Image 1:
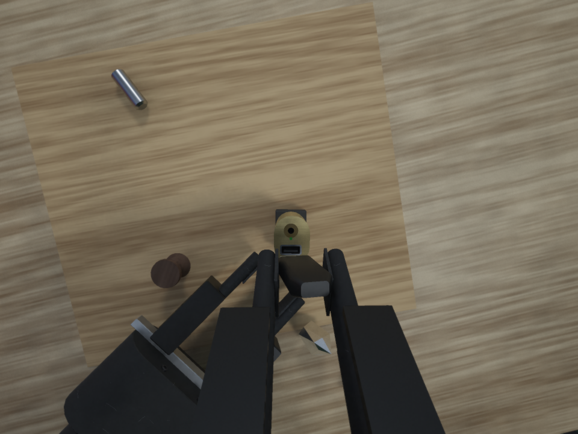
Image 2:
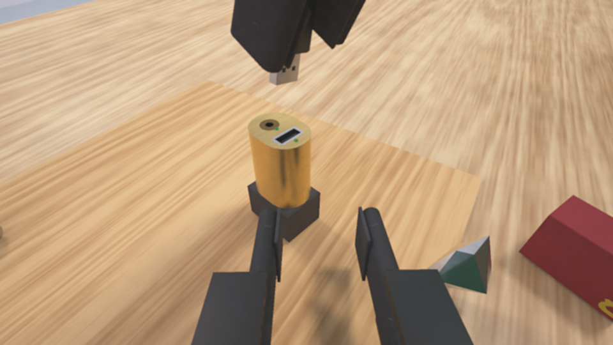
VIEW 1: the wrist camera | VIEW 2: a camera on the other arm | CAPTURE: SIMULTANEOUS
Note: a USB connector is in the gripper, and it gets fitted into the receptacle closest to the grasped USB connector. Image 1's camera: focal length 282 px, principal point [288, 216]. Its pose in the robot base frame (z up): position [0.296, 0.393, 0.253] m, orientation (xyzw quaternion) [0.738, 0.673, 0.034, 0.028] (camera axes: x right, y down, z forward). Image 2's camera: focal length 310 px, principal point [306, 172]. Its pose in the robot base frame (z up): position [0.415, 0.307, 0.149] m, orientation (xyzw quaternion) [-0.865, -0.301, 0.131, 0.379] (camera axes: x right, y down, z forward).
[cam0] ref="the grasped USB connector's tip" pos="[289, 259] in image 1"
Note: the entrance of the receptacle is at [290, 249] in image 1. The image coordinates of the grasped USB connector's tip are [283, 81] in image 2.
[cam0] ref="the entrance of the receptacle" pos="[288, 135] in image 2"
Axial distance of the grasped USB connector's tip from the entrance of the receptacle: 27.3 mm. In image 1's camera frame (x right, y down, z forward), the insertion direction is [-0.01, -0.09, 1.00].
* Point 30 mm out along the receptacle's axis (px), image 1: [291, 260]
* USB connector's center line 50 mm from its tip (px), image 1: [314, 288]
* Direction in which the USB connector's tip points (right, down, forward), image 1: [-0.20, -0.09, 0.98]
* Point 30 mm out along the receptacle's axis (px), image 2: [285, 74]
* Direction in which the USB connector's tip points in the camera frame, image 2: [-0.14, 0.81, 0.57]
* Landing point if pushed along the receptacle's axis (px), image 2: [286, 136]
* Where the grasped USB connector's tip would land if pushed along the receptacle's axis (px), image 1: [289, 249]
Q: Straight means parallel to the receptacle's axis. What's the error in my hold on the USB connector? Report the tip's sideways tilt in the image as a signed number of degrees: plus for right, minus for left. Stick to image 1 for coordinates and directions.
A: -11°
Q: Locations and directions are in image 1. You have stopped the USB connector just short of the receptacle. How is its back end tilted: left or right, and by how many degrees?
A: Right, 11°
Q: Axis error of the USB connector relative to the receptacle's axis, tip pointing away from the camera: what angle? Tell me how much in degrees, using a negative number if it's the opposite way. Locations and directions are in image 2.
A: -7
